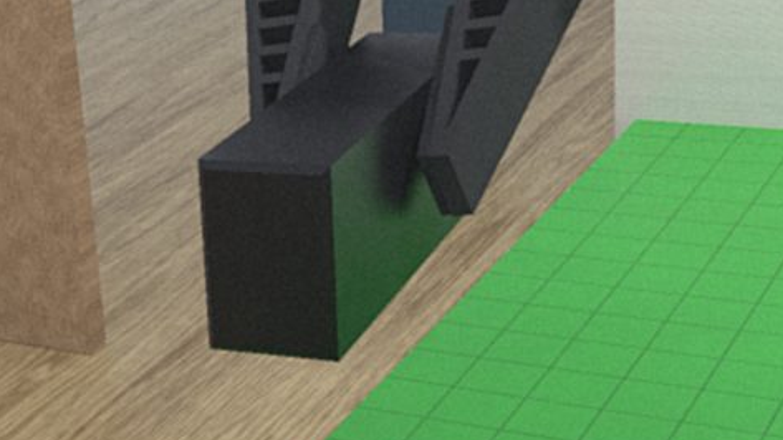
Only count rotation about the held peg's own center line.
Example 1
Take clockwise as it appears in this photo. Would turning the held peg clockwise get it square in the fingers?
No
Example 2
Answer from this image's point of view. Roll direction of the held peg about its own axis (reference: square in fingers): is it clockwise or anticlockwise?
Clockwise
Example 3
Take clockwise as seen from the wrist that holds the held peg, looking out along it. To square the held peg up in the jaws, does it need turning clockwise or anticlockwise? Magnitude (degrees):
Clockwise, 8°
